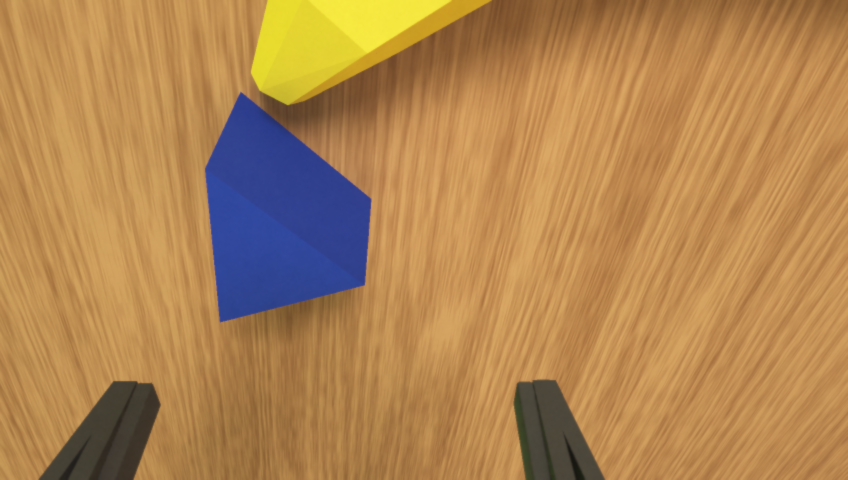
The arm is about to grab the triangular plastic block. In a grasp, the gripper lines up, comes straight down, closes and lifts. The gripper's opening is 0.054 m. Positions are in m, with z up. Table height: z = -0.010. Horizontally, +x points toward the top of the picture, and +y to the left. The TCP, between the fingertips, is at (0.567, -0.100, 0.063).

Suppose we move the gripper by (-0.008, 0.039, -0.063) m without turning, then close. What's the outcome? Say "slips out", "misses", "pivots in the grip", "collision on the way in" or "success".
collision on the way in

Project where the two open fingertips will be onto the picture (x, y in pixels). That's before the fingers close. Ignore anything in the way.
(82, 201) and (313, 203)

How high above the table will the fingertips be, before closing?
0.010 m

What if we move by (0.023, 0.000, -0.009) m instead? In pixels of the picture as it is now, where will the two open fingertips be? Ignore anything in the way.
(135, 236) and (520, 237)

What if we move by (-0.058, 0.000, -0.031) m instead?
(258, 438) and (477, 436)

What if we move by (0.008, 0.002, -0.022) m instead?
(173, 259) and (489, 260)

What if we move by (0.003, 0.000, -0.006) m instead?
(166, 348) and (510, 348)

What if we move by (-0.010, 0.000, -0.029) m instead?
(216, 306) and (490, 306)

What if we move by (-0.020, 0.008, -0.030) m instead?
(186, 337) and (448, 337)

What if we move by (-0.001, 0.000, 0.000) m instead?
(160, 397) and (514, 395)
